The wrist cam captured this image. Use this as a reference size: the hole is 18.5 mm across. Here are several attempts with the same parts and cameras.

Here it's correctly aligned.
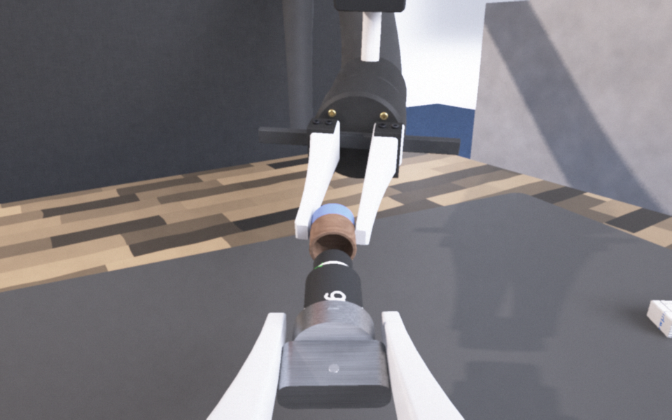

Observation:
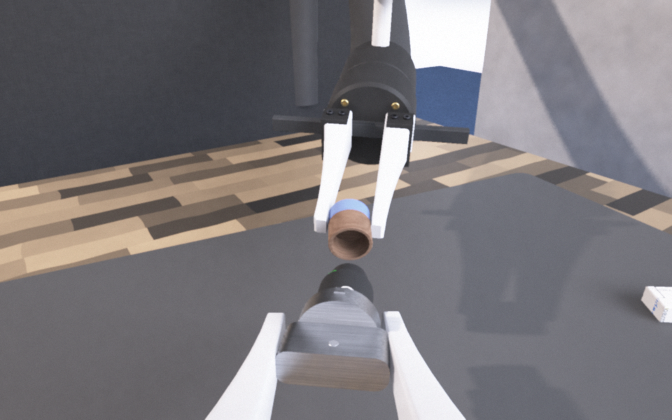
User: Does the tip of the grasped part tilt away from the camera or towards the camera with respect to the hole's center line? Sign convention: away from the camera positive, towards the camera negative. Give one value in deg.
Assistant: +21

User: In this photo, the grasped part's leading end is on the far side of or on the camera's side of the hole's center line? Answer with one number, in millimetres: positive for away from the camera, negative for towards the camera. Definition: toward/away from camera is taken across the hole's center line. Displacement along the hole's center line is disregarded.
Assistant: +0.5
